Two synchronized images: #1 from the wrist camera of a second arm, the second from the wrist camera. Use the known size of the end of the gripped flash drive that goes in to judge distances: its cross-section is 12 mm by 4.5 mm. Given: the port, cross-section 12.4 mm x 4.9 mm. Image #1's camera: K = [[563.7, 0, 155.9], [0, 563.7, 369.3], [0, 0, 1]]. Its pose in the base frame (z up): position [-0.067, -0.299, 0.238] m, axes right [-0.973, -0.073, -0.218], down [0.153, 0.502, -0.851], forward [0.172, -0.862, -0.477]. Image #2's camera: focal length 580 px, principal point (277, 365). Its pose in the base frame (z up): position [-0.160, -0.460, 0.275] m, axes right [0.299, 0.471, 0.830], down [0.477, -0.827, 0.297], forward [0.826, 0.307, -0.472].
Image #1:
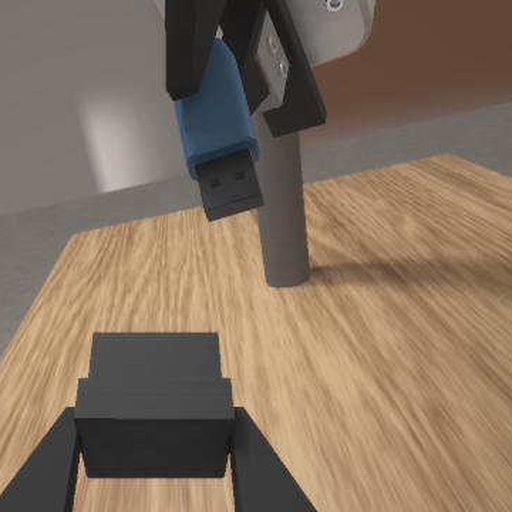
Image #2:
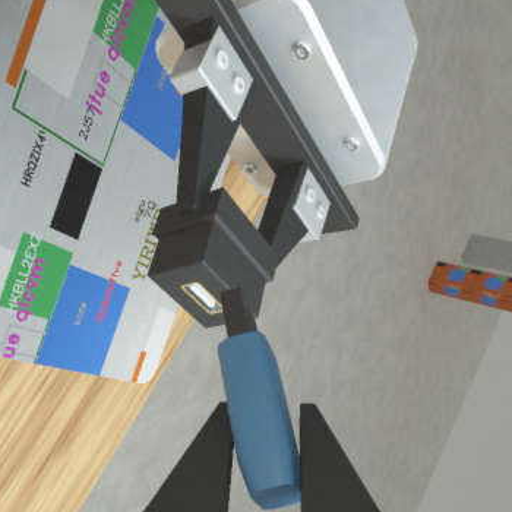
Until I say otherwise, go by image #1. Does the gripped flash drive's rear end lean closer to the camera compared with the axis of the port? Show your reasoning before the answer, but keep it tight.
Tip at (234, 208)
30 mm back along its center line: (208, 98)
If it were straight, that would be at (225, 134)
The difference has a component of 41.3 px closer to the camera
At about 4.22 px/mm, that's 41.3 / 4.22 = 9.8 mm
Its rear end leans asin(9.8 / 30) = 19° that way, so its tip points farther from the camera
Final answer: yes
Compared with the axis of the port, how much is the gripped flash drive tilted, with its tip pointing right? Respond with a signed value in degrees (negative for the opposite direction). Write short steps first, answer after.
Tip at (234, 208)
30 mm back along its center line: (208, 98)
If it were straight, that would be at (225, 134)
The difference has a component of 16.8 px left
At about 4.35 px/mm, that's 16.8 / 4.35 = 3.9 mm
Its rear end leans asin(3.9 / 30) = 7° that way, so its tip points right
Final answer: 7
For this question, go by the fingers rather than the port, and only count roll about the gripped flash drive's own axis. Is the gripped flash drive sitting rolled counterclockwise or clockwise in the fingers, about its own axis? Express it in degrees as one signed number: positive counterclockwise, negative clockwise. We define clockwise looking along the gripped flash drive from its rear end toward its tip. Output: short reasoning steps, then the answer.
Across its tip, its midline runs from (206, 217) to (263, 200)
Square in the fingers, that would run from (208, 220) to (262, 196)
So it's rolled about 13° counterclockwise
Final answer: 13
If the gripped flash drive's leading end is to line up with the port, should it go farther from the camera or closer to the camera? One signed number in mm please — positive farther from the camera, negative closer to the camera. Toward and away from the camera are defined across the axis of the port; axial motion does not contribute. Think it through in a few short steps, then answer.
Image #1: tip at (234, 208), port at (156, 359)
Image #2: tip at (237, 304), port at (204, 298)
Let g be the gap along the axis, d the offset away from image #1's camera, and s the offset to the right in image #1
s ≈ 18.1 mm
In image #1 it looks 31.2 mm out along the axis: 0.76 g - 0.65 d + 0.06 s = 31.2
In image #2 it looks -0.6 mm out along the axis: 0.84 g + 0.35 d - 0.41 s = -0.6
Solving: g = 18.4 mm, d = -24.8 mm
Final answer: 24.8
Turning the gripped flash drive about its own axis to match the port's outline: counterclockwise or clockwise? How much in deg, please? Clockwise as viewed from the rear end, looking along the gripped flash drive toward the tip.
17° counterclockwise
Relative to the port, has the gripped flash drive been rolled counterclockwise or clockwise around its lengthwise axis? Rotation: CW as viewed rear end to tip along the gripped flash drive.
clockwise
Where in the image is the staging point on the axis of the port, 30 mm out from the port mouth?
(157, 269)
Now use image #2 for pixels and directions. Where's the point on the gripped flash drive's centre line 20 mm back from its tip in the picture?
(254, 387)
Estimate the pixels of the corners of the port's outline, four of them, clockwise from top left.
(182, 286), (197, 283), (224, 309), (210, 312)
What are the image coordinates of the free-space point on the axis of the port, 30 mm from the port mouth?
(177, 399)
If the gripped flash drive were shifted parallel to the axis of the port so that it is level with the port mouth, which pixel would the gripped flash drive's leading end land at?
(252, 237)
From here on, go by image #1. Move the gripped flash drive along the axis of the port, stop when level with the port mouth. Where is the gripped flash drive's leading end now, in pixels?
(242, 268)
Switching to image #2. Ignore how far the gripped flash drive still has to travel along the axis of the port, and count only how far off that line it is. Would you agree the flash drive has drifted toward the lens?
Yes
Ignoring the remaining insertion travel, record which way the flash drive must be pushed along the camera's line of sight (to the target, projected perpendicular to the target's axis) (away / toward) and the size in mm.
Away, 29.5 mm
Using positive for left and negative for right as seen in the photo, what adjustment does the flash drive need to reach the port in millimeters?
+7.9 mm
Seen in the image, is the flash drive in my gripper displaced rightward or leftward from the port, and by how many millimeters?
Rightward, 7.9 mm
